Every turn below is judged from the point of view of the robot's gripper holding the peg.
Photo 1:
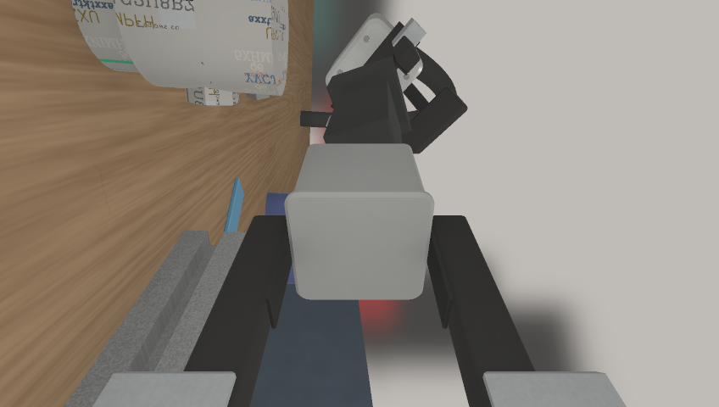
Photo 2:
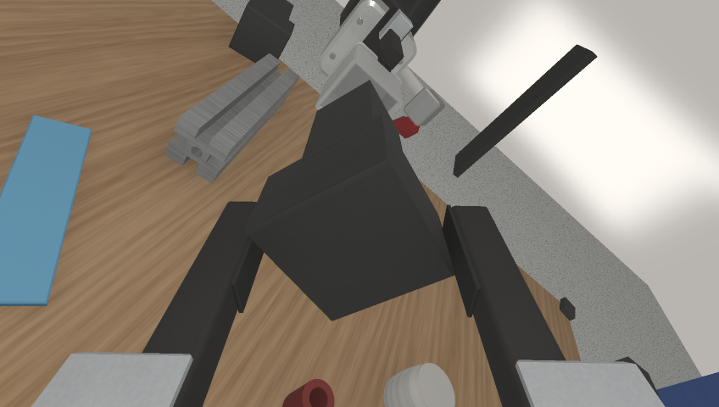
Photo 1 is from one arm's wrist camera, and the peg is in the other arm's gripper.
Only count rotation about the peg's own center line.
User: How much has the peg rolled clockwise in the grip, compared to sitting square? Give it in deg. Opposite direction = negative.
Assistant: -31

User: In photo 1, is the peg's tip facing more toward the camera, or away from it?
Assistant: Toward

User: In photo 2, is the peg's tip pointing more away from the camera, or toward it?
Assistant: Away

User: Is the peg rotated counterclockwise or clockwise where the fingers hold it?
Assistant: Counterclockwise
